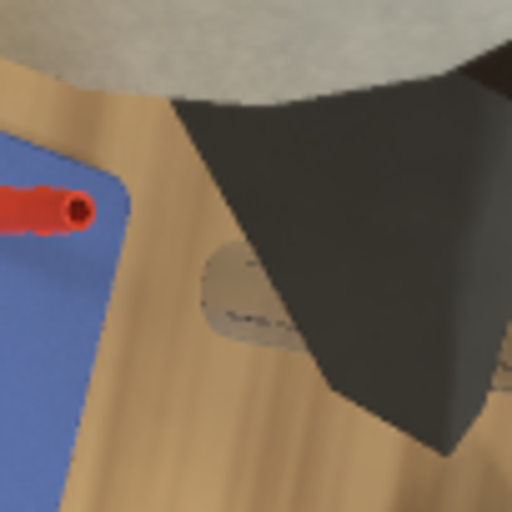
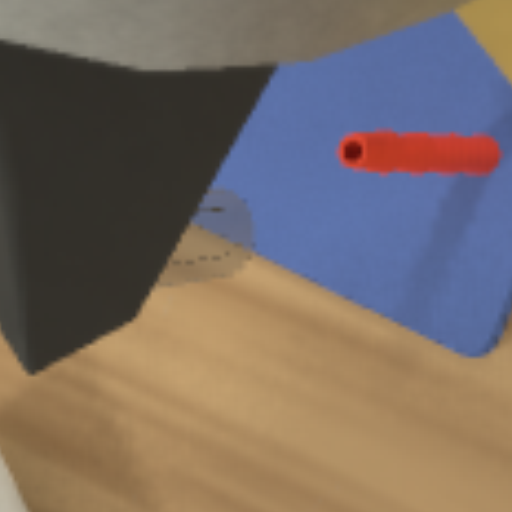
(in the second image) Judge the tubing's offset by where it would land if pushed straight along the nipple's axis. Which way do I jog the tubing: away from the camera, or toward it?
toward
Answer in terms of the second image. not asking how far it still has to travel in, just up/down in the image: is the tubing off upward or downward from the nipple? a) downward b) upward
a
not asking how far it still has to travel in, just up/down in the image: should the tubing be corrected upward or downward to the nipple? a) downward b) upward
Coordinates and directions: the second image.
b
